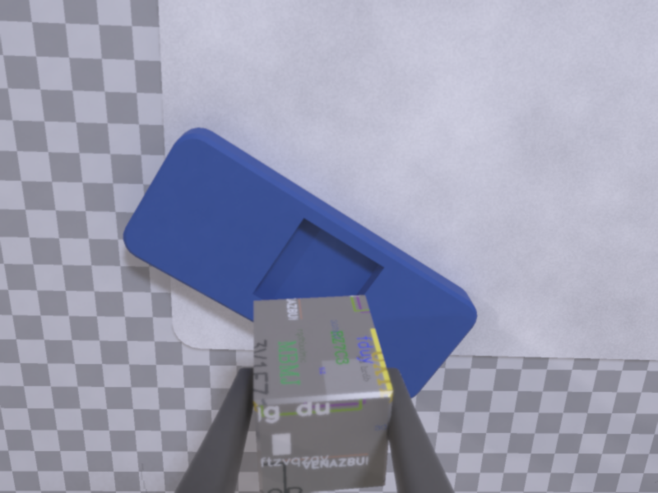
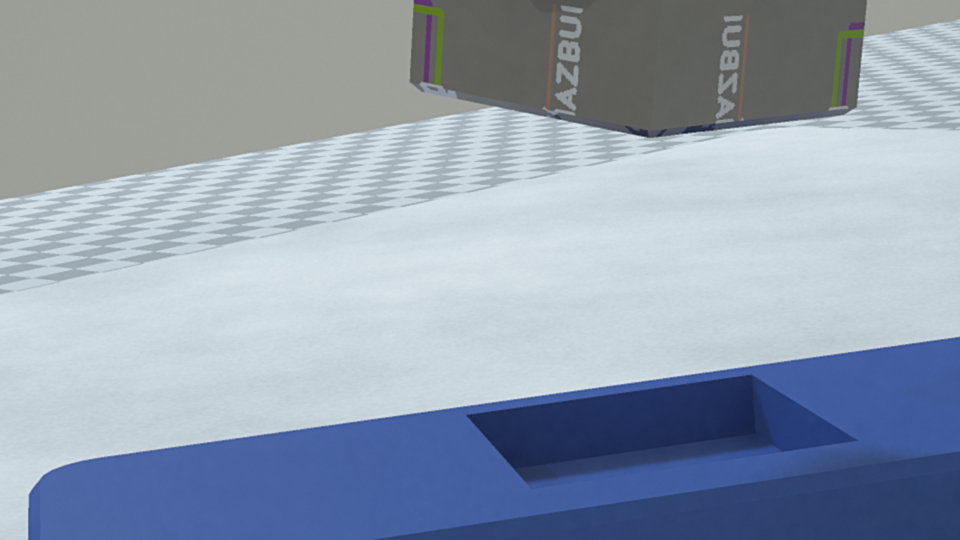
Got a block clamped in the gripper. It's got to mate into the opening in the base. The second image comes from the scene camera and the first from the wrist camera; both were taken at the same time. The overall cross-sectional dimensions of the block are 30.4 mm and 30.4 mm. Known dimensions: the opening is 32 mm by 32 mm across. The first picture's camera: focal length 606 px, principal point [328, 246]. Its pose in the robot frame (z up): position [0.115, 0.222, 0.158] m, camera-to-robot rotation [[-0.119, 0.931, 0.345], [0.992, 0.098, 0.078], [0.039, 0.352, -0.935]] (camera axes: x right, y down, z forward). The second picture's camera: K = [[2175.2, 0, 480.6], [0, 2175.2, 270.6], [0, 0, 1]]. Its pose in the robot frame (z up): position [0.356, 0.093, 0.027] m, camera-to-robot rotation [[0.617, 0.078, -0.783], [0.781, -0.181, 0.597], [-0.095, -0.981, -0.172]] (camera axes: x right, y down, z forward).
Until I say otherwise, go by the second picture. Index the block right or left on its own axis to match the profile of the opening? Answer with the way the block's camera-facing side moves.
left
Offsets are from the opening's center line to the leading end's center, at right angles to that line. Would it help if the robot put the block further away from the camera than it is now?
Yes
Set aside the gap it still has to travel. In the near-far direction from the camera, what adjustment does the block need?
Move it farther from the camera.
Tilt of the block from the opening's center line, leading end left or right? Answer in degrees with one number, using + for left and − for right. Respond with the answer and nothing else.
9
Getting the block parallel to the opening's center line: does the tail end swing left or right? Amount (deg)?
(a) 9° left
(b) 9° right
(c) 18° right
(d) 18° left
a
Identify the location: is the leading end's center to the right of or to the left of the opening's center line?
right
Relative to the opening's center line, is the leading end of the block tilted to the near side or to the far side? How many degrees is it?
far side, 2°
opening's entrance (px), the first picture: [318, 280]
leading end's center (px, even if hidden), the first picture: [309, 340]
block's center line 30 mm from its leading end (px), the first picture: [319, 417]
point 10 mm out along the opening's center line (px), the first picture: [318, 293]
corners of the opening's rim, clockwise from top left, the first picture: [303, 217], [384, 267], [331, 338], [252, 293]
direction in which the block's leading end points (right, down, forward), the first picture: [-0.11, -0.48, 0.87]
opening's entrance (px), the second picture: [650, 427]
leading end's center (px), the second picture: [632, 103]
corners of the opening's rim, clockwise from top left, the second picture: [465, 414], [751, 374], [858, 440], [531, 489]
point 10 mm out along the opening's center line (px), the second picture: [642, 330]
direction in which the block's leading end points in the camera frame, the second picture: [-0.06, 0.97, 0.22]
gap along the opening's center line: 33.2 mm
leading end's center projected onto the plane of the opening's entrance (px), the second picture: [660, 438]
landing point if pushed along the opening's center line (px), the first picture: [308, 291]
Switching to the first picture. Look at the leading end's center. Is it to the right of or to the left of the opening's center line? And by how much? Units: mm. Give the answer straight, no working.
left, 3.2 mm
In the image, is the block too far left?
Yes
